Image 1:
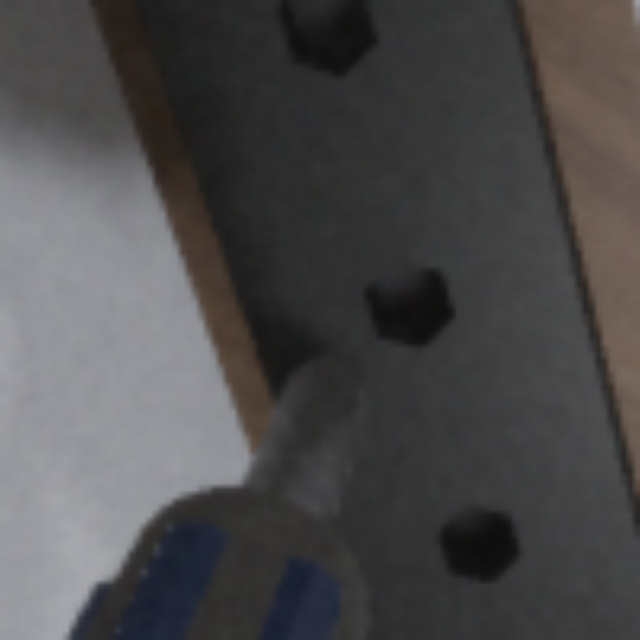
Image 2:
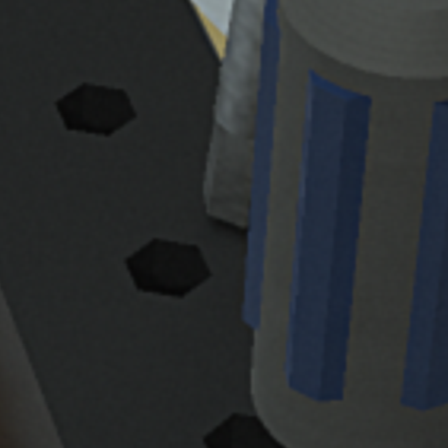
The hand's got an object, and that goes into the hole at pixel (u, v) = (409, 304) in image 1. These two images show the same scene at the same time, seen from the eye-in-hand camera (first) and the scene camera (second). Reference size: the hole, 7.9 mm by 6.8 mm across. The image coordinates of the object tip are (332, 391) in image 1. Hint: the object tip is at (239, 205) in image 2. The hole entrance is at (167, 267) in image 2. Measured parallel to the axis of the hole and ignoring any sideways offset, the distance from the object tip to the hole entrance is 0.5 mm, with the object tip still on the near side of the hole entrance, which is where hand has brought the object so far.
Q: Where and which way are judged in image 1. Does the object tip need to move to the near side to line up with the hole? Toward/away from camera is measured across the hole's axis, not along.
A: yes

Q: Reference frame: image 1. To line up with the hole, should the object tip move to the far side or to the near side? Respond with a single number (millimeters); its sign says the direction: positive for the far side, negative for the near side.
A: -8.4

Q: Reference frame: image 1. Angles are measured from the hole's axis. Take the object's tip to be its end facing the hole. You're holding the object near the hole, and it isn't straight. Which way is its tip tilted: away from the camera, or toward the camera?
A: toward

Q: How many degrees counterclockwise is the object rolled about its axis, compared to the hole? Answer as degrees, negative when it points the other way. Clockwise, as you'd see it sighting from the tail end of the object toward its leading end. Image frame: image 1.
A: -12.1

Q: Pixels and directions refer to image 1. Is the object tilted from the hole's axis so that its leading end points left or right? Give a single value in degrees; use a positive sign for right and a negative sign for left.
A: 4.8

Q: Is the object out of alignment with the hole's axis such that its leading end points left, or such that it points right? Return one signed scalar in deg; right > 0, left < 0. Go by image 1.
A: 4.8

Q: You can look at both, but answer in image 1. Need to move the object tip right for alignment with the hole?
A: yes

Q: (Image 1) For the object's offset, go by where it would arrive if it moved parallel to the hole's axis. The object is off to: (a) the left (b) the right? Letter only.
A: a
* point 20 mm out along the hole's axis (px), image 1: (402, 380)
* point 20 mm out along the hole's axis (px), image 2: (176, 92)
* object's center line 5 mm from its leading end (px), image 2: (247, 161)
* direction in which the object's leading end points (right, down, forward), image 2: [-0.15, 0.84, 0.53]
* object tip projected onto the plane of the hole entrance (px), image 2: (239, 210)
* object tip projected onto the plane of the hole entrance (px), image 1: (333, 389)

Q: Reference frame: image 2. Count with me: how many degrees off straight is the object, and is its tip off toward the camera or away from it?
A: 4.8 degrees, toward the camera.

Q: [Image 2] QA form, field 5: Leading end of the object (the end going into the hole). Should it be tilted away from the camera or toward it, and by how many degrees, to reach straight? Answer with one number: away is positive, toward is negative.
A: 4.8°

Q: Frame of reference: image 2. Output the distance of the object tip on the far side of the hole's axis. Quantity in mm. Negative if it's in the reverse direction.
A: 7.9

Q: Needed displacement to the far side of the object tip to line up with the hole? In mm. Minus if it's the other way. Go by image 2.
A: -7.9
